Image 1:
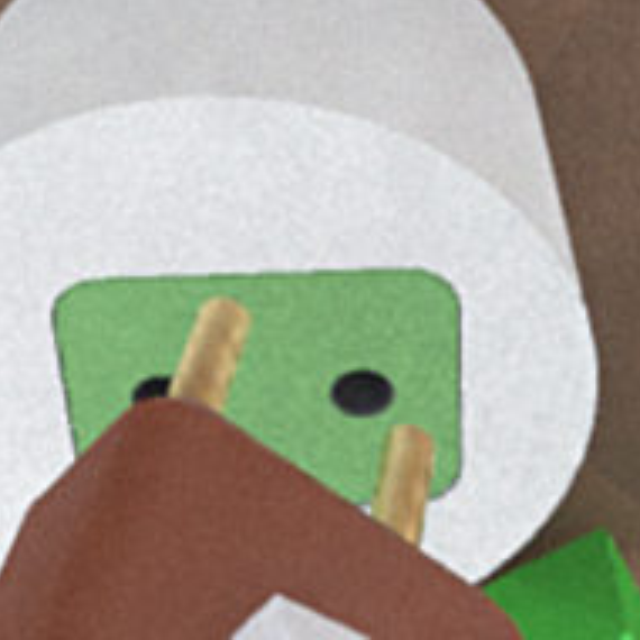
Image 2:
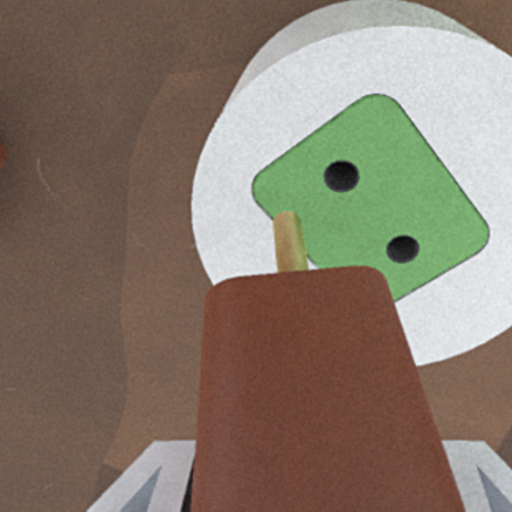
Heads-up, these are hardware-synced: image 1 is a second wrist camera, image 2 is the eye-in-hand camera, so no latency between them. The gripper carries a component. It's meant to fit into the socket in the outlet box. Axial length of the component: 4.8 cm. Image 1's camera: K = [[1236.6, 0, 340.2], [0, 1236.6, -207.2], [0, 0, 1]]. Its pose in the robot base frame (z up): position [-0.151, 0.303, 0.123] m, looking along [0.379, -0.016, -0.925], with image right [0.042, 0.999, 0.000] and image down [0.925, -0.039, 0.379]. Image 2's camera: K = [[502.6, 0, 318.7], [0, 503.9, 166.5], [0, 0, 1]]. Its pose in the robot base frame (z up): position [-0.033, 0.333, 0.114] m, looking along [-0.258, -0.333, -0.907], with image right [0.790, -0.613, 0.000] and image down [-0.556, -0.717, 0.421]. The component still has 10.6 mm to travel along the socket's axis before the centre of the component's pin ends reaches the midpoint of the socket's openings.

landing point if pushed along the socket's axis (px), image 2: (291, 231)
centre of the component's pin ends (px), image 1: (319, 376)
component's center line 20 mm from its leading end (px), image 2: (301, 374)
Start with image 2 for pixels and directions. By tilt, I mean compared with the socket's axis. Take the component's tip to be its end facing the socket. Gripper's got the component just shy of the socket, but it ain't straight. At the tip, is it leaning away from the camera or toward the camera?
Toward
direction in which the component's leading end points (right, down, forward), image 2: [-0.14, -0.54, 0.83]
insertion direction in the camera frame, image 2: [0.00, -0.42, 0.91]
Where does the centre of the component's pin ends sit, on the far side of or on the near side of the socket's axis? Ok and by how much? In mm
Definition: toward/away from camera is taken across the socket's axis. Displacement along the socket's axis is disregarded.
2.8 mm to the far side
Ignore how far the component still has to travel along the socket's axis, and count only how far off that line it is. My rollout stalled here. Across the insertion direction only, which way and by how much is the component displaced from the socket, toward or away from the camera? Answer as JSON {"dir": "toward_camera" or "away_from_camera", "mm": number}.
{"dir": "away_from_camera", "mm": 2.8}
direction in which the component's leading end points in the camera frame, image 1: [0.19, -0.40, 0.90]
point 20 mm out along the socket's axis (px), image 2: (386, 285)
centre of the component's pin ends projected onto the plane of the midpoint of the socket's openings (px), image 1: (321, 281)
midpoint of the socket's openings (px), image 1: (262, 396)
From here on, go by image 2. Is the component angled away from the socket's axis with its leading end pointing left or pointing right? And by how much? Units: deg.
8° left
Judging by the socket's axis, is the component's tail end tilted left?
no
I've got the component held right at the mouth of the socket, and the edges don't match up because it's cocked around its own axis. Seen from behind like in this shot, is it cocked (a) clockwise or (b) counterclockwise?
a
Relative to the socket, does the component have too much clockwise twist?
Yes.
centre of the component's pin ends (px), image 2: (287, 265)
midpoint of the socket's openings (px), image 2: (373, 214)
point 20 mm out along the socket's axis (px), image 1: (248, 603)
